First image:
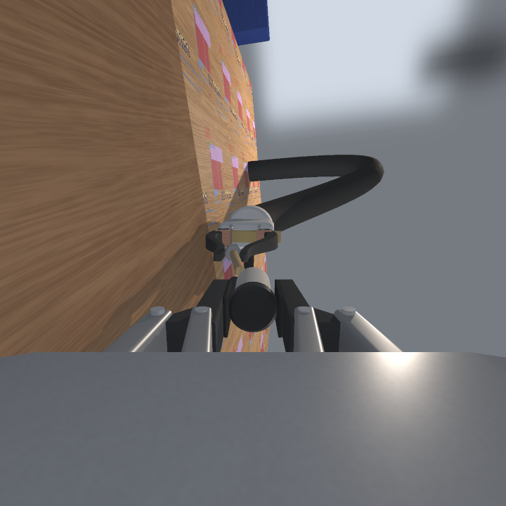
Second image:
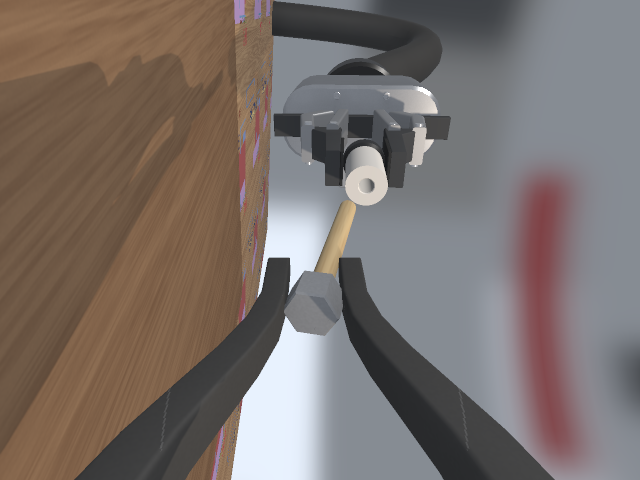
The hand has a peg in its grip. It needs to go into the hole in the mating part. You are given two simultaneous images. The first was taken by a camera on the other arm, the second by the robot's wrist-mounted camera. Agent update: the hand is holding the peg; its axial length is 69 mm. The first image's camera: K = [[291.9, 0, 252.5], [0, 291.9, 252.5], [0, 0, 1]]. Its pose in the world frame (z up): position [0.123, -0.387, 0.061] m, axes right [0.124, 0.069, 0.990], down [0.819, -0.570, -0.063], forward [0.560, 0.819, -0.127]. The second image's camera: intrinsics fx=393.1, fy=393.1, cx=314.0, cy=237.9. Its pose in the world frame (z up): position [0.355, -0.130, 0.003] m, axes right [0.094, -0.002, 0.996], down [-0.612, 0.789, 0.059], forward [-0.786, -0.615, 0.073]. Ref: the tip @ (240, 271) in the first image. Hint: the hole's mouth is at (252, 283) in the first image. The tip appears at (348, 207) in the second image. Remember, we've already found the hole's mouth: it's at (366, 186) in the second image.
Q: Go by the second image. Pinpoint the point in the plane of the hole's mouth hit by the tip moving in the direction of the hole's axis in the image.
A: (348, 188)
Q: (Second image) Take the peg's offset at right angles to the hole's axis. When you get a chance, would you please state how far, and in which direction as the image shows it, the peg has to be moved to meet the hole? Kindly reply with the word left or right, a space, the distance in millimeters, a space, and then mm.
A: right 8.3 mm
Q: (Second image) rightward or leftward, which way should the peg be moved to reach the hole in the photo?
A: rightward
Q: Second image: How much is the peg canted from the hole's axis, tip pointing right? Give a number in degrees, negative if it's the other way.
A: 7.9
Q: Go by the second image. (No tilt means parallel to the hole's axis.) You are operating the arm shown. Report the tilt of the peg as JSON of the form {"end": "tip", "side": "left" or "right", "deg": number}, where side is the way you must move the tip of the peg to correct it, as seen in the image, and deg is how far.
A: {"end": "tip", "side": "left", "deg": 7.9}
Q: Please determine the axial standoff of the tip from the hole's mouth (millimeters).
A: 20.8
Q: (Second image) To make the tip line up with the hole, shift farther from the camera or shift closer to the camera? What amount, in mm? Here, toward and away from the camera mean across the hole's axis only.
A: 0.7 mm closer
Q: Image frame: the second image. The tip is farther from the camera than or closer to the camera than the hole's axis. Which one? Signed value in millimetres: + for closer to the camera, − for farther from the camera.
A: -0.7
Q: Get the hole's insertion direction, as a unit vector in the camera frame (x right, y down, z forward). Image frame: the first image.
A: [0.00, 0.20, -0.98]
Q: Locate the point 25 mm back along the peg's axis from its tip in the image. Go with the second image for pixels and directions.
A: (338, 235)
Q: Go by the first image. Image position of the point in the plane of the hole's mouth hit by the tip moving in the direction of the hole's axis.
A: (238, 280)
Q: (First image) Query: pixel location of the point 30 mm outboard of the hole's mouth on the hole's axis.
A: (252, 269)
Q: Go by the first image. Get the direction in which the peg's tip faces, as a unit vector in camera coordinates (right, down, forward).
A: [0.14, 0.19, -0.97]
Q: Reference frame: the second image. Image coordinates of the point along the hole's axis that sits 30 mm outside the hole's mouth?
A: (369, 214)
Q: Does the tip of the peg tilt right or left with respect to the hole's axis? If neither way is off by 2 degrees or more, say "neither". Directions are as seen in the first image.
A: Right
